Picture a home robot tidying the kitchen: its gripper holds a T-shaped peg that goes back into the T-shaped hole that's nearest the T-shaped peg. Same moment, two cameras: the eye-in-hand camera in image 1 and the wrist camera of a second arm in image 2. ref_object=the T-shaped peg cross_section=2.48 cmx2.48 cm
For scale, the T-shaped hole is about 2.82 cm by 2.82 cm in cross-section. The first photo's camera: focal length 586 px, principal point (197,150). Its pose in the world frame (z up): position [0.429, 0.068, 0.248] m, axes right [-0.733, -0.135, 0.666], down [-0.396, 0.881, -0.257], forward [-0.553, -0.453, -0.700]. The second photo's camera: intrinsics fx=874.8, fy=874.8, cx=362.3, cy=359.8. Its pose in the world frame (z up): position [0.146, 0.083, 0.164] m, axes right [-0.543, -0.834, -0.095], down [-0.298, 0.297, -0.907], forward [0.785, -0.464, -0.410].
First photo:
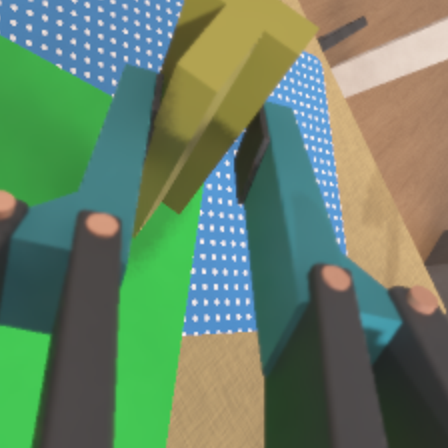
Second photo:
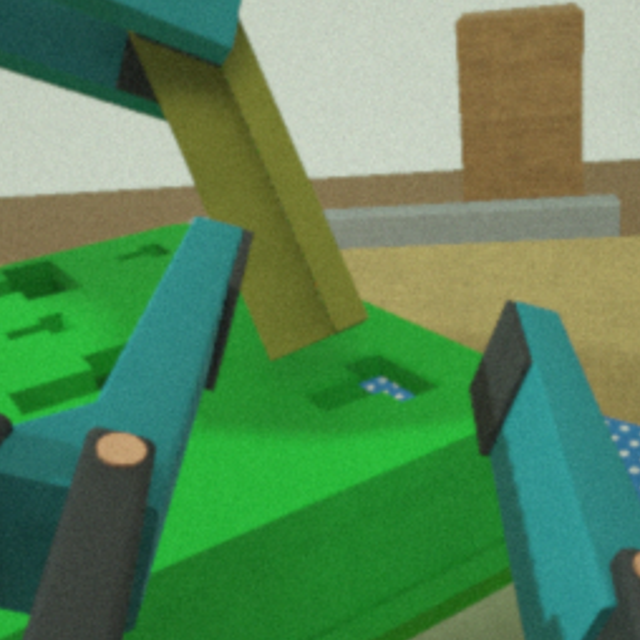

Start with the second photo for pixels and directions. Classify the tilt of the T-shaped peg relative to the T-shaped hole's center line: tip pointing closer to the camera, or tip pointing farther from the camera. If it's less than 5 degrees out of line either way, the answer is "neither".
closer

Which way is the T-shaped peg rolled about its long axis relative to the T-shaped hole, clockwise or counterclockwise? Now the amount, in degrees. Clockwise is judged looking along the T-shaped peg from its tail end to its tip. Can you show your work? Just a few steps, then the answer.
Across its tip, its midline runs from (271,361) to (366,320)
Matched to the T-shaped hole, that would run from (274,359) to (361,323)
So it's rolled about 24° clockwise
=> 24 degrees clockwise

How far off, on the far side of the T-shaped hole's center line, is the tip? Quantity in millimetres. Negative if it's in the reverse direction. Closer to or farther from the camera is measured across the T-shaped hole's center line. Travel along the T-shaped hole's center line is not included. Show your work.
The second photo: tip at (319,340), T-shaped hole at (362,383)
The first photo: tip at (144,204), T-shaped hole at (125,185)
Let g be the gap along the axis, d the offset away from the second photo's camera, and s the offset to the right in the second photo
s ≈ -9.5 mm
In the second photo it looks 11.4 mm out along the axis: 0.9 g + 0.43 d + 0.01 s = 11.4
In the first photo it looks 8.7 mm across the axis (down is positive): -0.92 d - 0.39 s = 8.7
Solving: g = 15.4 mm, d = -5.4 mm
=> -5.4

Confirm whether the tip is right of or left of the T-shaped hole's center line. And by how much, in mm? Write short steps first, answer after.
Tip at (319,340), T-shaped hole at (362,383)
Gap along the axis ≈ 15.3 mm
Pushed straight in, it lands at (326,397)
Its miss has a component of 37.8 px left
Scale that way ≈ 3.99 px/mm
Offset = 37.8 / 3.99 = 9.5 mm
=> 9.5 mm left

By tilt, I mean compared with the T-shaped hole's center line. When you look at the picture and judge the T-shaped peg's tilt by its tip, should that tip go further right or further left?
The tip should go further left.

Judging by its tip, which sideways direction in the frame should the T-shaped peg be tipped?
Left

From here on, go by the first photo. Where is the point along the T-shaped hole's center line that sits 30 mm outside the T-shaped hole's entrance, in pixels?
(175,167)

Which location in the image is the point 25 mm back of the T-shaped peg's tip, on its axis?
(156,182)

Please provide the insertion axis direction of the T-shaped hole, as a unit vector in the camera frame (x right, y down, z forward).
[-0.67, 0.26, 0.70]

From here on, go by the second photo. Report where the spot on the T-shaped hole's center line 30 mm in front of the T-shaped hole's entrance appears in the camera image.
(350,271)

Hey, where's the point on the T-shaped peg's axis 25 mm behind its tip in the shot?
(277,245)

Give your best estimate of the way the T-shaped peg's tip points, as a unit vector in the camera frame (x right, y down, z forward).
[0.40, 0.92, 0.01]

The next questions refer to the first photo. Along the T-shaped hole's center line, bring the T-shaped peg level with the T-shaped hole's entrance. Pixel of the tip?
(120,211)

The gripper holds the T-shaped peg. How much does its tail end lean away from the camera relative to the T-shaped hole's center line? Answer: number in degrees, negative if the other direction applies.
-26

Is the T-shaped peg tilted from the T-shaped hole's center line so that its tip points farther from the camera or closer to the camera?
farther
